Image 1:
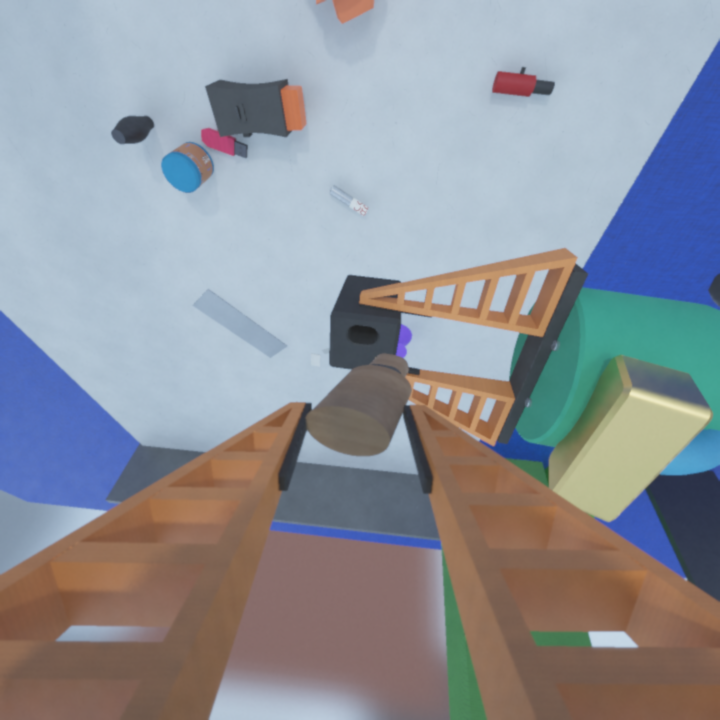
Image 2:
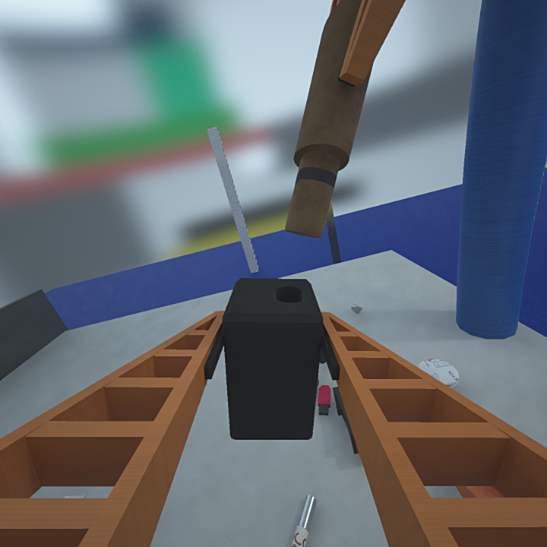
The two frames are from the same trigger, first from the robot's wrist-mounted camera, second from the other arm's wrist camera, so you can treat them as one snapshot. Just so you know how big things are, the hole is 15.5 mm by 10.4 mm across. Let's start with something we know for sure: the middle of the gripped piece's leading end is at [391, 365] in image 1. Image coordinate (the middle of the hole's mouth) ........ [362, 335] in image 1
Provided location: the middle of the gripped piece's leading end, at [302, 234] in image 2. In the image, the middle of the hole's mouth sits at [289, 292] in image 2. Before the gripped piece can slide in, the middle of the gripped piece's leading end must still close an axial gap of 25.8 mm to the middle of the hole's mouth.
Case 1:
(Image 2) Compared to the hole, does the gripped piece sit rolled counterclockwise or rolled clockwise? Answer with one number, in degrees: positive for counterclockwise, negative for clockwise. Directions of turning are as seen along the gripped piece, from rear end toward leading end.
4
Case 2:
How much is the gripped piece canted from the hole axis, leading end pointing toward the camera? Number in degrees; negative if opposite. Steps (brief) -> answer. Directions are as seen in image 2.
If it were straight, the gripped piece would be seen about 79° from end-on
It's seen about 93° from end-on
Its rear end leans 93 - 79 = 14° away from the camera, so its leading end points toward the camera
Final answer: 14
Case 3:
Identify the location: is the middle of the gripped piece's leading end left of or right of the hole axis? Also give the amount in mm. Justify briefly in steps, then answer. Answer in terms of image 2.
Leading end at [302, 234], hole at [289, 292]
Gap along the axis ≈ 25.8 mm
Pushed straight in, it lands at [298, 311]
Its miss has a component of 9.7 px right
Scale that way ≈ 2.8 px/mm
Offset = 9.7 / 2.8 = 3.5 mm
Final answer: 3.5 mm right
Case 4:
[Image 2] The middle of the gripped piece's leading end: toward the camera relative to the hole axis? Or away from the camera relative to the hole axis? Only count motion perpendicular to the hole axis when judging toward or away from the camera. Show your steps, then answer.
Image 2: leading end at [302, 234], hole at [289, 292]
Image 1: leading end at [391, 365], hole at [362, 335]
Let g be the gap along the axis, d the offset away from image 2's camera, and s the offset to the right in image 2
s ≈ 3.5 mm
In image 2 it looks 17.3 mm out along the axis: 0.91 g + 0.42 d - 0.01 s = 17.3
In image 1 it looks 14.4 mm across the axis (right is positive): -1.0 d - 0.01 s = 14.4
Solving: g = 25.7 mm, d = -14.4 mm
Final answer: Toward
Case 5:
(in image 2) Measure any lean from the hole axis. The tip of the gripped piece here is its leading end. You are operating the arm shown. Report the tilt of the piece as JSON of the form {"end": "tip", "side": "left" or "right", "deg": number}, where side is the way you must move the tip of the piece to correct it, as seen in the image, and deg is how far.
{"end": "tip", "side": "right", "deg": 11}
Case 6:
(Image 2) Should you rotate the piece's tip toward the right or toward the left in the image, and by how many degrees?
Toward the right, 11°
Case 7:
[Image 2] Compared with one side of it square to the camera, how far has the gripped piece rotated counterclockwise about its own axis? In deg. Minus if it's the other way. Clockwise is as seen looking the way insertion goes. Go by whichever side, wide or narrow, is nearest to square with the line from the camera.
11
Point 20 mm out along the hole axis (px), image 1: [358, 357]
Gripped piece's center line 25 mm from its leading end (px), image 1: [375, 389]
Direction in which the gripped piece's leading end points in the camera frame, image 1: [0.30, -0.32, 0.90]
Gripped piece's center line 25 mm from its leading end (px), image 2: [322, 147]
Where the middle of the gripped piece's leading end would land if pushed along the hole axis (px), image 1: [392, 335]
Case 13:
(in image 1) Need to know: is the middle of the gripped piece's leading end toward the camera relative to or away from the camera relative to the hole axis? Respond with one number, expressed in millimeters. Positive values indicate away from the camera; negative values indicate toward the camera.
-2.3
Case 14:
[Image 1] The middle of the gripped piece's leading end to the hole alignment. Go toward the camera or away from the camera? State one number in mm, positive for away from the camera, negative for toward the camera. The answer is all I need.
2.3
